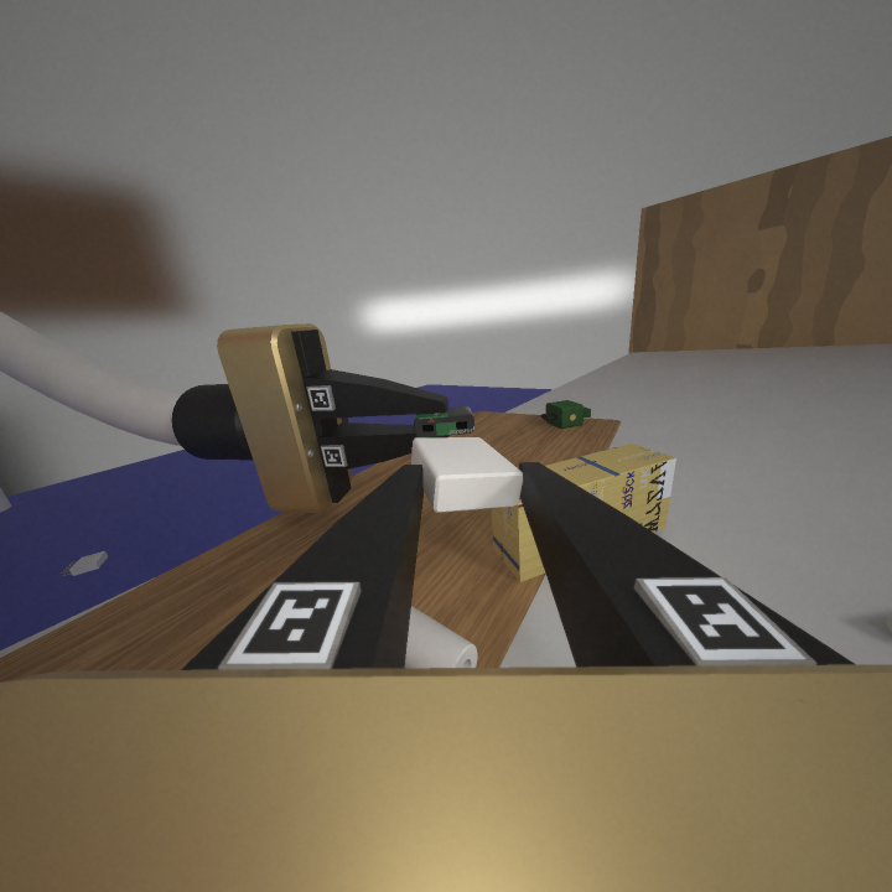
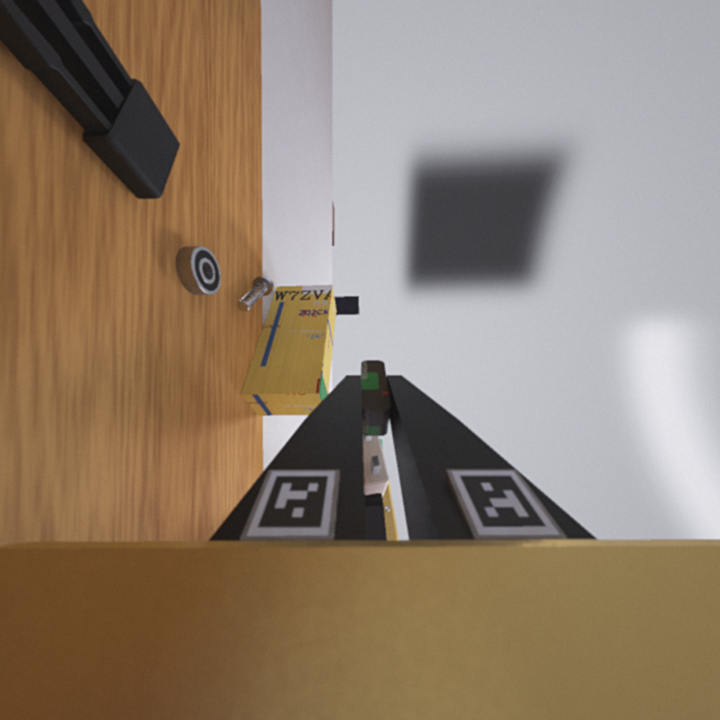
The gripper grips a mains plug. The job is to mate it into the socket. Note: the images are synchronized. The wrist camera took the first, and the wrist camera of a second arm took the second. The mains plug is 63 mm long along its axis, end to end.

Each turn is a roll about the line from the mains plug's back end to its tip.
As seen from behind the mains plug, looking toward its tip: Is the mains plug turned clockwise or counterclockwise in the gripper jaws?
clockwise
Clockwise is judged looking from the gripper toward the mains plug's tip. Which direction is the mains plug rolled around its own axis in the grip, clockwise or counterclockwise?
clockwise
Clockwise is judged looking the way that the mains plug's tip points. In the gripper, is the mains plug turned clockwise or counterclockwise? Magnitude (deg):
7 deg clockwise
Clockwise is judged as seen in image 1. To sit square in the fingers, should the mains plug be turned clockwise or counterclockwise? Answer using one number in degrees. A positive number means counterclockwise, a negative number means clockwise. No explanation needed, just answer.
7
